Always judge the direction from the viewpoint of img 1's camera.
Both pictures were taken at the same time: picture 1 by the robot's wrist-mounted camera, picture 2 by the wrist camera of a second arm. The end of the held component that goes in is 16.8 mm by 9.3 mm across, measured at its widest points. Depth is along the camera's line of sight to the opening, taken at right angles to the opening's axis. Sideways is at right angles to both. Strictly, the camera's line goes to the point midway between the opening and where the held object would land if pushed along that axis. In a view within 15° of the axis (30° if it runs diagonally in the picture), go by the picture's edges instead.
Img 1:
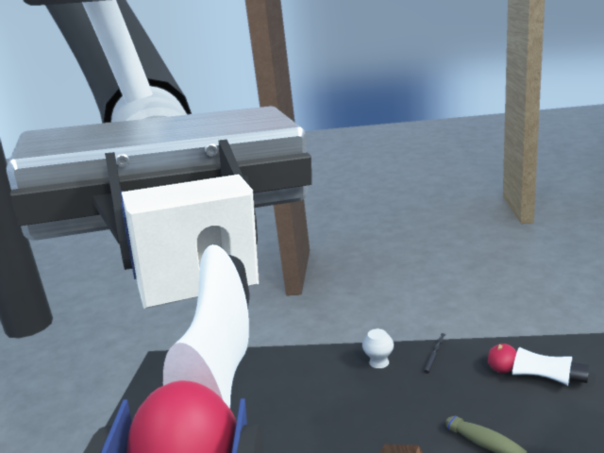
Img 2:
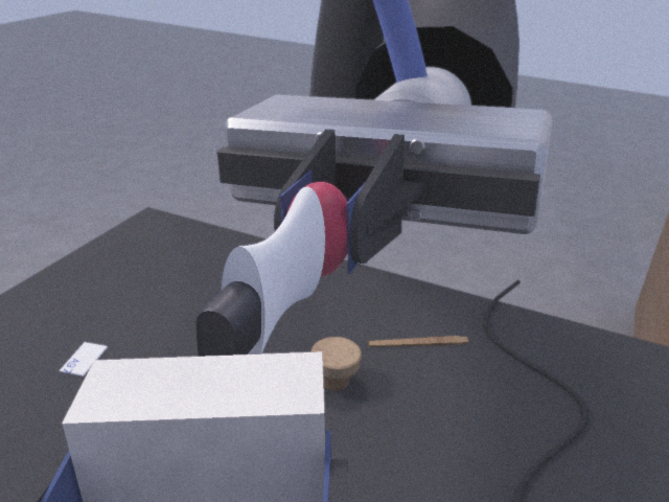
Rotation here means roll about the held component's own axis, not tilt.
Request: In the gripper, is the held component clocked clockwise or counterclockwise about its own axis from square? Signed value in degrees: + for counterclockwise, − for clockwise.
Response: 5
